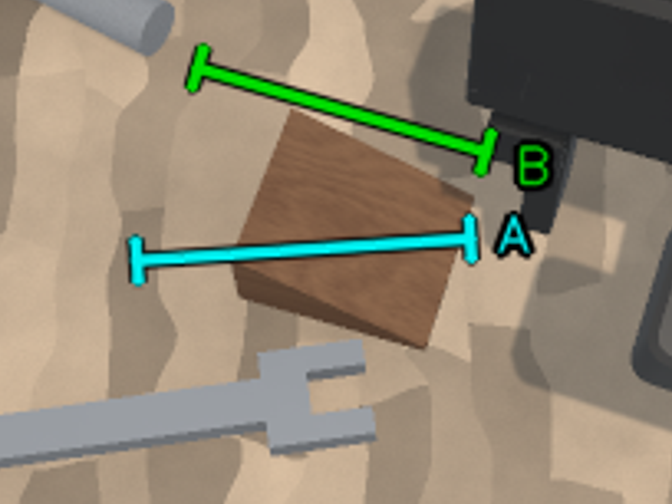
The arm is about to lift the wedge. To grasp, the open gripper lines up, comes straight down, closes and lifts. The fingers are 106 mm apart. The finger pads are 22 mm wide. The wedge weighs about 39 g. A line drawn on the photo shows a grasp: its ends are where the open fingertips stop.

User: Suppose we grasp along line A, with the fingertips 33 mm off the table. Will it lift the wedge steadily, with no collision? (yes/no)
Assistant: no
